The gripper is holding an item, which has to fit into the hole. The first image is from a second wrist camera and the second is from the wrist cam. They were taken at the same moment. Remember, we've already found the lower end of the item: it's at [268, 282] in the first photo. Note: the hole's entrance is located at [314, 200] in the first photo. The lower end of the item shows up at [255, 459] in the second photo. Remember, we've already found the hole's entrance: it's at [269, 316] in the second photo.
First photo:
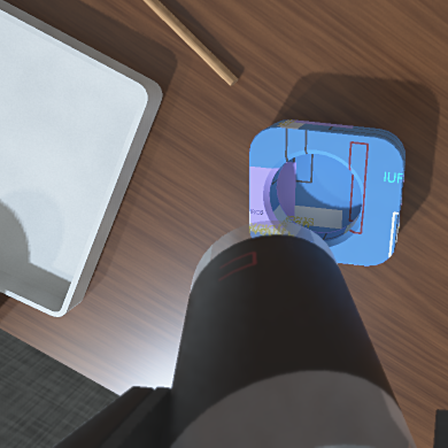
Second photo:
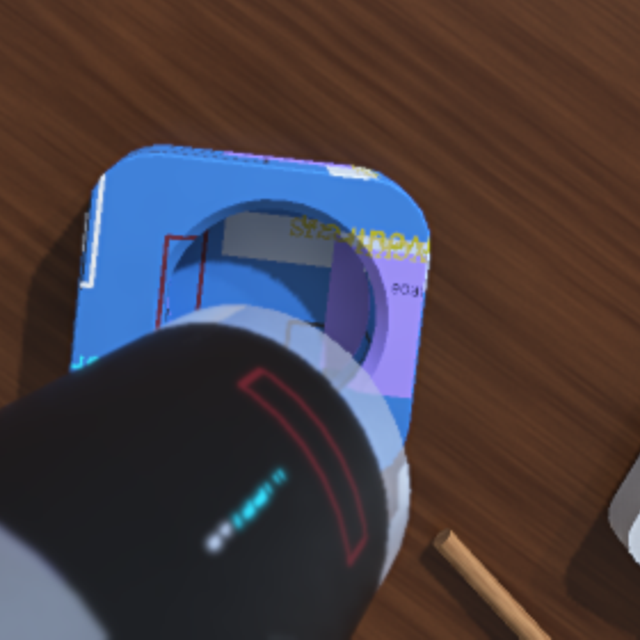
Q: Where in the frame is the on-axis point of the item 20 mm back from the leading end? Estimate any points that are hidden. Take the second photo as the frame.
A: [182, 529]

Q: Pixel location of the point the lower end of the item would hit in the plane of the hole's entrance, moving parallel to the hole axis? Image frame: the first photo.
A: [321, 200]

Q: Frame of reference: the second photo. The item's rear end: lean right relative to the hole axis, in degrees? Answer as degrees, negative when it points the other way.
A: -21.6

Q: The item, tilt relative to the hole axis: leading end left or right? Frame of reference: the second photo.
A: right

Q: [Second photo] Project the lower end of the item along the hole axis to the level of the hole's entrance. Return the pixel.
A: [253, 316]

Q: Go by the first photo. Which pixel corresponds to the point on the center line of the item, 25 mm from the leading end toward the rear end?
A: [274, 338]

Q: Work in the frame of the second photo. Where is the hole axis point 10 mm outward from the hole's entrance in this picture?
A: [271, 331]

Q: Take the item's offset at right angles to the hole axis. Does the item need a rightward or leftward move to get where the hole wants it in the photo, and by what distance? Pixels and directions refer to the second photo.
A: Rightward, 3 mm

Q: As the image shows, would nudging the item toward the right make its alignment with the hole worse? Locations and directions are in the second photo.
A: No

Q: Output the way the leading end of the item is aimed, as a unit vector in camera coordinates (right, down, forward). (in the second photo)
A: [0.41, -0.02, 0.91]

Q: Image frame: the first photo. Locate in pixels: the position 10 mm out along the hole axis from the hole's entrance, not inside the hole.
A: [308, 209]

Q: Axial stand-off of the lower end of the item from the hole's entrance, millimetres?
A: 65 mm
